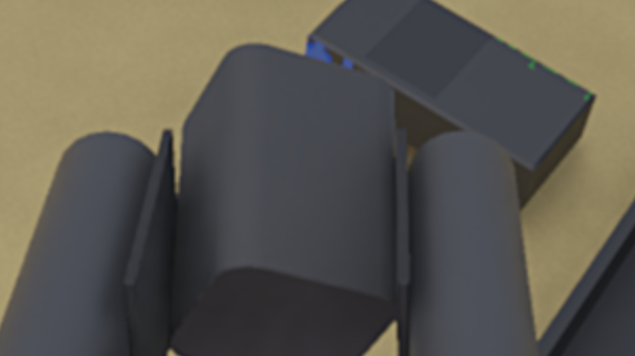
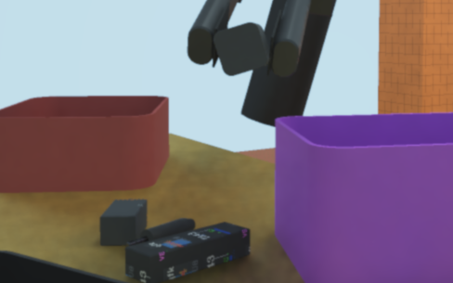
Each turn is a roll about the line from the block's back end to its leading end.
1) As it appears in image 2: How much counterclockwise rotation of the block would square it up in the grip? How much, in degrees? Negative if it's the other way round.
-25.5
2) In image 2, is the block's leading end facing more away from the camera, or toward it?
Toward
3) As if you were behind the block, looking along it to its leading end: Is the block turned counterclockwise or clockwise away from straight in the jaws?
Clockwise
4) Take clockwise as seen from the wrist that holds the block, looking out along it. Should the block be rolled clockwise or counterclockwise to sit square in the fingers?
Counterclockwise
